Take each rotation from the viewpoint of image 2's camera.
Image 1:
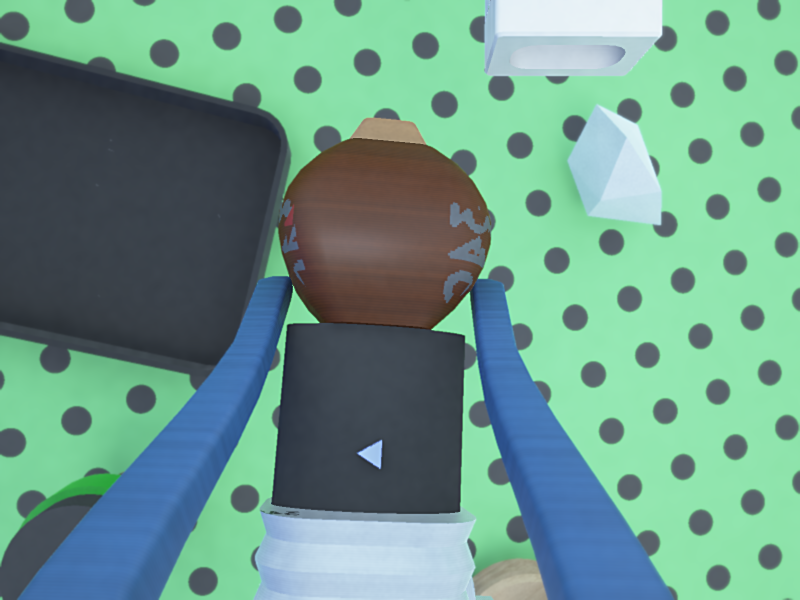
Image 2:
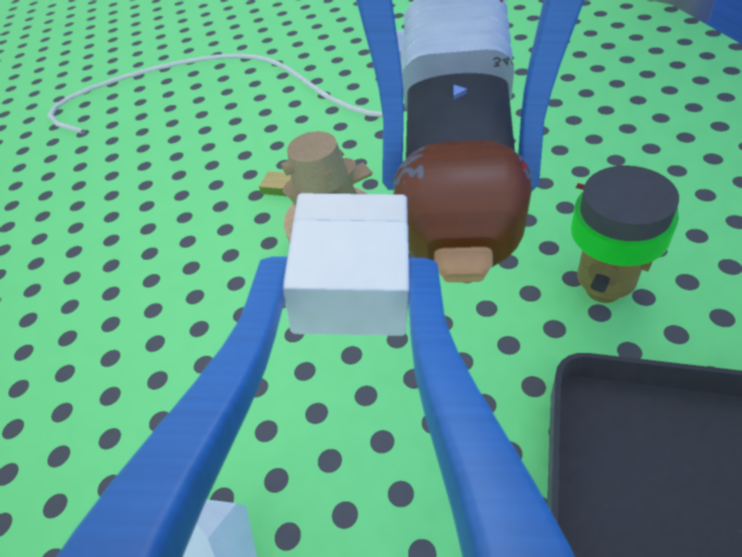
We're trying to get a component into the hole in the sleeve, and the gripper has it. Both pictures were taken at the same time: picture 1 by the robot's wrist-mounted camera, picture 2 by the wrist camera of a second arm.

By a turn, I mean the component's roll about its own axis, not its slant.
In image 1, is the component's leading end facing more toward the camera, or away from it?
Away

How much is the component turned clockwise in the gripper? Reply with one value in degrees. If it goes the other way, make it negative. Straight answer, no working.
-7
